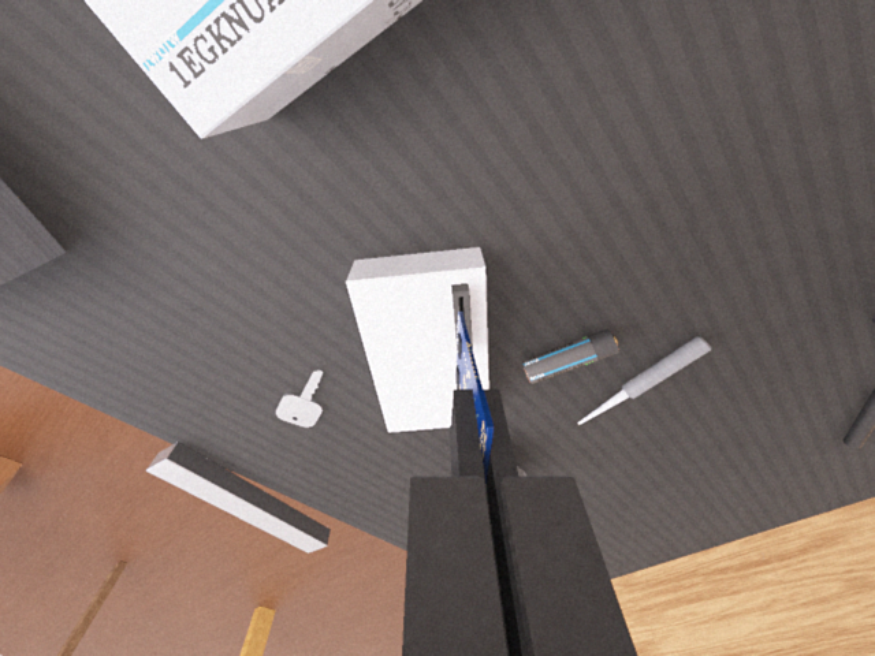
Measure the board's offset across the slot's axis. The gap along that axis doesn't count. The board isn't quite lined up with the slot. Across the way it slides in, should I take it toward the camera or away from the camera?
away
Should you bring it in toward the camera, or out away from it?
Out away from it
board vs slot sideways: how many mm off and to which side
3 mm, left
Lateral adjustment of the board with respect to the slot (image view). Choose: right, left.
Right
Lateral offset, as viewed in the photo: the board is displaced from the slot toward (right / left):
Left
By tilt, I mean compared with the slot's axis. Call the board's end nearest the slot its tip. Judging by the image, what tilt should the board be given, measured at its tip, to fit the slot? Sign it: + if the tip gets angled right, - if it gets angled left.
3°
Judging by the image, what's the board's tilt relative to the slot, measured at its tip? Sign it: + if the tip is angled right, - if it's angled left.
-3°
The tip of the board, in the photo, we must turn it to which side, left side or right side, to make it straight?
right
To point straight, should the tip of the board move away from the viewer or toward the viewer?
toward
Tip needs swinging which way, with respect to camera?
Toward the camera.
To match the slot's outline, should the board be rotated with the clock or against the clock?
against
